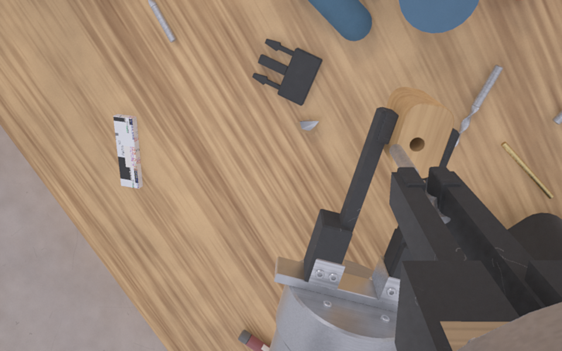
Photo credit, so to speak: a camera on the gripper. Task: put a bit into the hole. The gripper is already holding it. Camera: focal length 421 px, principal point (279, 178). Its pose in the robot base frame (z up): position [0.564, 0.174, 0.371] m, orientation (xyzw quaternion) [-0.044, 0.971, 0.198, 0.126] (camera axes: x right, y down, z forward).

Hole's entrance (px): (417, 144)
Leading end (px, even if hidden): (395, 149)
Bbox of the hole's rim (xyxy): [409, 137, 424, 151]
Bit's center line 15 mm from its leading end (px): (402, 160)
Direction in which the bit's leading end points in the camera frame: [0.05, -0.38, 0.92]
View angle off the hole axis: 23°
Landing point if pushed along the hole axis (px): (394, 147)
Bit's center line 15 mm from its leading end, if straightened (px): (402, 160)
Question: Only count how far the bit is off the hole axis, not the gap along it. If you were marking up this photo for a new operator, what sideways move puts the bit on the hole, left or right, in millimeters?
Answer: Right, 11 mm
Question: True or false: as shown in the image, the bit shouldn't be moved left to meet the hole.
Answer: True
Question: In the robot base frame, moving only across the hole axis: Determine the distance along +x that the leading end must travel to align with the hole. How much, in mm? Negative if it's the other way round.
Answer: -11
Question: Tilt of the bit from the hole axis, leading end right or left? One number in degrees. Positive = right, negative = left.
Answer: 0
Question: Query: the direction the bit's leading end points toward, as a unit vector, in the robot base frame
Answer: [0.21, 0.01, -0.98]
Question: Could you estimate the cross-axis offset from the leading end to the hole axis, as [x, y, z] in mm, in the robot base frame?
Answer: [-10.7, -1.8, -2.4]
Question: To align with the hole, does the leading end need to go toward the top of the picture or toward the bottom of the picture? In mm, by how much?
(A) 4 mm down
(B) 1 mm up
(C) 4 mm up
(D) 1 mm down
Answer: B
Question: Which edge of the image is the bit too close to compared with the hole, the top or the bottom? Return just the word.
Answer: bottom
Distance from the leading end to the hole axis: 11 mm
